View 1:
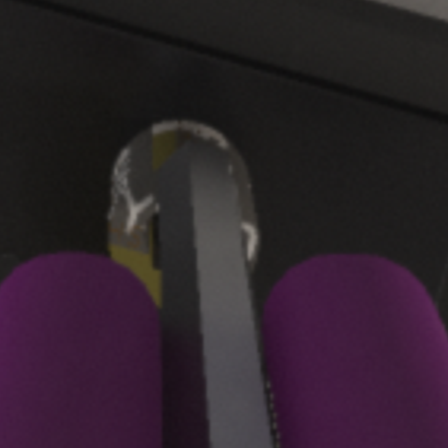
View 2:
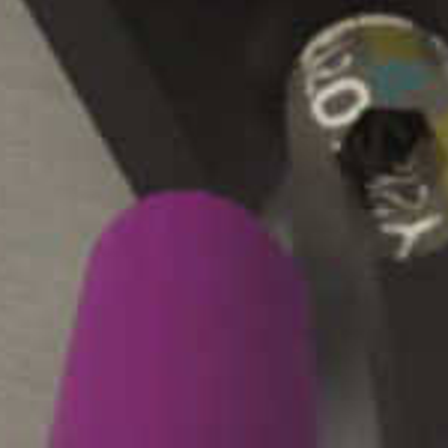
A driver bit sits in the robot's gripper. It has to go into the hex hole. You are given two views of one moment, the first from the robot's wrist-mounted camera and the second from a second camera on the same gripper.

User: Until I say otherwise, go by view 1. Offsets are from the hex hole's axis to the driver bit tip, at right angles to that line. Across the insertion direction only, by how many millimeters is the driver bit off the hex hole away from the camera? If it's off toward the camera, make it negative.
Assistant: -6.8 mm
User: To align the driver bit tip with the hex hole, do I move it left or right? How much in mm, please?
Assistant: 1.8 mm left
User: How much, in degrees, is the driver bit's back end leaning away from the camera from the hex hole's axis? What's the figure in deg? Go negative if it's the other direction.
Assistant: -1
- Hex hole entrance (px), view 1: (183, 238)
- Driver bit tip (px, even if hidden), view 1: (198, 177)
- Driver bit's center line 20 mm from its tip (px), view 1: (207, 285)
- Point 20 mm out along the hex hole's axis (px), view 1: (189, 361)
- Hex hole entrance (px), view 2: (391, 159)
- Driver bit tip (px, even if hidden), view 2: (313, 216)
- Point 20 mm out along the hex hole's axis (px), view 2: (423, 286)
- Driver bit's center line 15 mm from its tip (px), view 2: (322, 318)
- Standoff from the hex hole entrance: 1.2 mm
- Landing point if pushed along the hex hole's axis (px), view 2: (312, 209)
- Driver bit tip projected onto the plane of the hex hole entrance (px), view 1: (197, 171)
